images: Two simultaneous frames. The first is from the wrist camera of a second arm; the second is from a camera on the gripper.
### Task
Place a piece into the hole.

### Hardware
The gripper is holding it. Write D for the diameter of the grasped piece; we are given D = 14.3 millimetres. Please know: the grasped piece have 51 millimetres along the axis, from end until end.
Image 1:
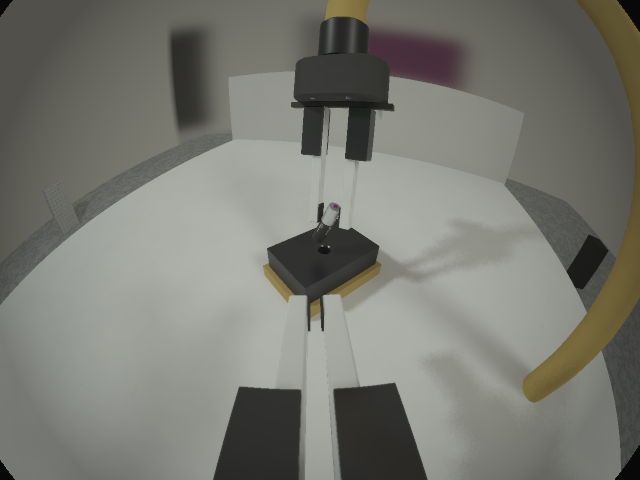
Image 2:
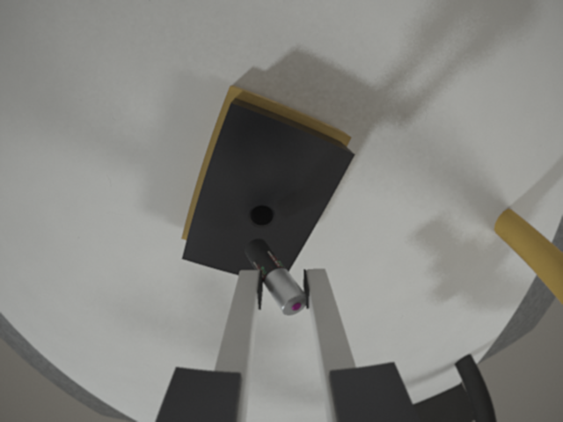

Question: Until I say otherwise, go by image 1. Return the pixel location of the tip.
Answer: [317, 238]
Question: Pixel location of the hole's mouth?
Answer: [324, 249]
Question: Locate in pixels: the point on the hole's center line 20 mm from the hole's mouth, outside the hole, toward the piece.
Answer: [325, 236]
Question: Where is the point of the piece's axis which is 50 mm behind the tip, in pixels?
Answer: [335, 207]
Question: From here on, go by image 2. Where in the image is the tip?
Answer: [255, 248]
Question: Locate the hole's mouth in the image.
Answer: [262, 216]
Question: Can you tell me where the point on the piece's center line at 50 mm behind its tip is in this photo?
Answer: [295, 305]
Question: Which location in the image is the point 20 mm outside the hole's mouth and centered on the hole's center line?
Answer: [262, 234]
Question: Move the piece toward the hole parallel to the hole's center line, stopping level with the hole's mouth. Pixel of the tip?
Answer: [255, 228]
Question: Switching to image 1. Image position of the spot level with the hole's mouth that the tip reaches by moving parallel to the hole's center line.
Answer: [317, 252]
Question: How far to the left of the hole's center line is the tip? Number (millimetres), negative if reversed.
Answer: 8
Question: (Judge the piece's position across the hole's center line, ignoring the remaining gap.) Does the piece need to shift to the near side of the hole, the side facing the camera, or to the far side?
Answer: far
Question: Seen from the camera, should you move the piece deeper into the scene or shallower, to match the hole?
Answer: Deeper
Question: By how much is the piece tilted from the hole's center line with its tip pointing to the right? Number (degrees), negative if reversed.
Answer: -19.2
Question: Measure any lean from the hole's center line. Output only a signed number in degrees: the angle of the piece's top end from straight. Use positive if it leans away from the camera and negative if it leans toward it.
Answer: -10.2
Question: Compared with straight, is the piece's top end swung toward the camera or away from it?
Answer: The top end is swung toward the camera.
